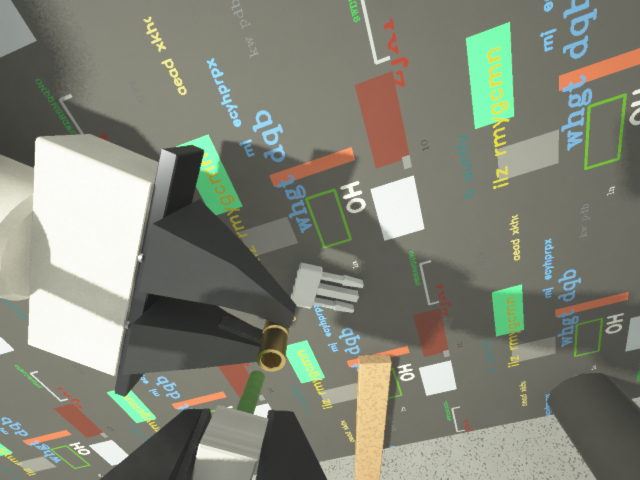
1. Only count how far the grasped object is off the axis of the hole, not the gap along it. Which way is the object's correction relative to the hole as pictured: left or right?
Right
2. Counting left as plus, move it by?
-4.0 mm
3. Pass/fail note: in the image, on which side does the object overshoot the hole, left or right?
Left
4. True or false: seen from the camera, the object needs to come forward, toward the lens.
True
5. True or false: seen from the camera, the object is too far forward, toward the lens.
False
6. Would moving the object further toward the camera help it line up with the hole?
Yes
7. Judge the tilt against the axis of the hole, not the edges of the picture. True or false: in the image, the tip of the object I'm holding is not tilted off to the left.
True
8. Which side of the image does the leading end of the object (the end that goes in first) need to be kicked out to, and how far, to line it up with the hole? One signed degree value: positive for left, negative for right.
6°
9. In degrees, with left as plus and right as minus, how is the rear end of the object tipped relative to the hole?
+6°
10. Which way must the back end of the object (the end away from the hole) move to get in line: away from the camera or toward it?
Away from the camera
